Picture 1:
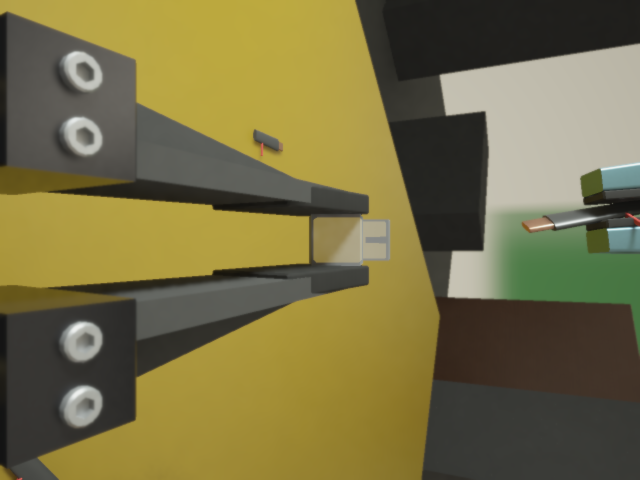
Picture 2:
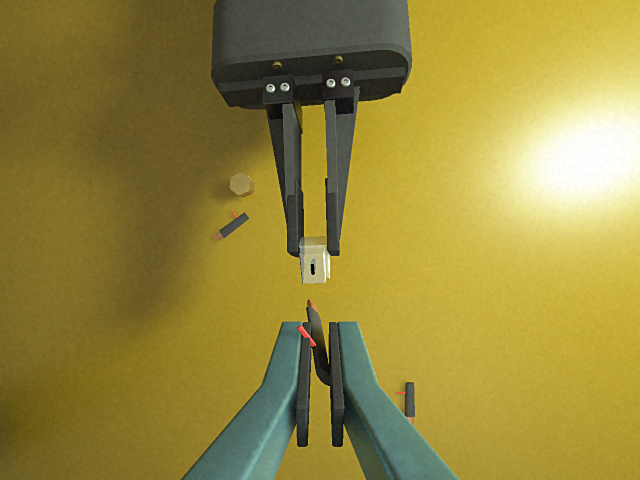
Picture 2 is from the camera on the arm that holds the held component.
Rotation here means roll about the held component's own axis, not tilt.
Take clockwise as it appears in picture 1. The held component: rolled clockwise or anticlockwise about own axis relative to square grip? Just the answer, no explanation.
Clockwise

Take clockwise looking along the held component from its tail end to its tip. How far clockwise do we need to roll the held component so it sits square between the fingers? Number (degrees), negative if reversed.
30.7

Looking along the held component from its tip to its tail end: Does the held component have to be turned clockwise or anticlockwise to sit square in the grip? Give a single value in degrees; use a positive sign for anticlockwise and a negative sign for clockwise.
30.7

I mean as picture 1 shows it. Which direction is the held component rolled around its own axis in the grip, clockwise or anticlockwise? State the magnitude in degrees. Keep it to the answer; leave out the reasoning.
Clockwise, 30.7°

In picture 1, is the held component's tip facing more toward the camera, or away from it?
Toward
